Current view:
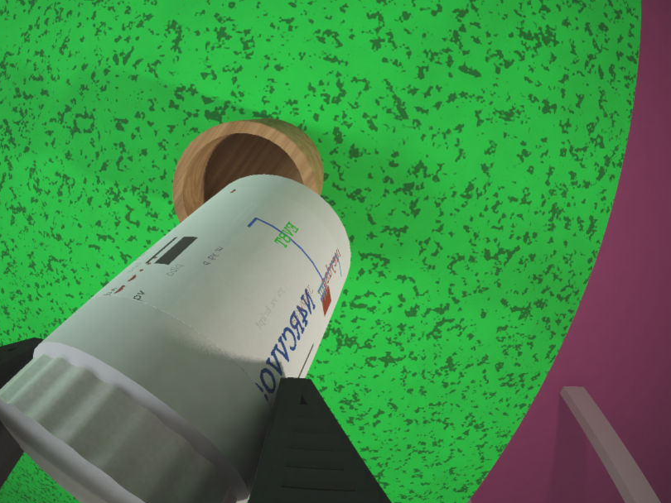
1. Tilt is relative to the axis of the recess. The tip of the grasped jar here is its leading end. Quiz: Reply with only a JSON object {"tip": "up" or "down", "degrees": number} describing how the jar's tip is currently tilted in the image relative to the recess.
{"tip": "up", "degrees": 12}
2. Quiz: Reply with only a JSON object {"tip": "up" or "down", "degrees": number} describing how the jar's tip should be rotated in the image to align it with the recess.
{"tip": "down", "degrees": 12}
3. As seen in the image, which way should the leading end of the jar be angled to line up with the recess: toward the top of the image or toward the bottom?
bottom
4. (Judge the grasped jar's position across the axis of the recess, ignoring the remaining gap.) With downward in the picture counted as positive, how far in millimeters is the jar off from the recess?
+8.7 mm
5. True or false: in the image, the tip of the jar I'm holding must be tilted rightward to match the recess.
False
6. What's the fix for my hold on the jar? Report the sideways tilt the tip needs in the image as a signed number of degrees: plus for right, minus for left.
-12°
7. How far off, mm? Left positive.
-20.2 mm
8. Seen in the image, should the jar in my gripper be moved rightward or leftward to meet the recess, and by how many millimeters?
Leftward, 20.2 mm
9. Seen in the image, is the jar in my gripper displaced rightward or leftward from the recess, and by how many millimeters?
Rightward, 20.2 mm
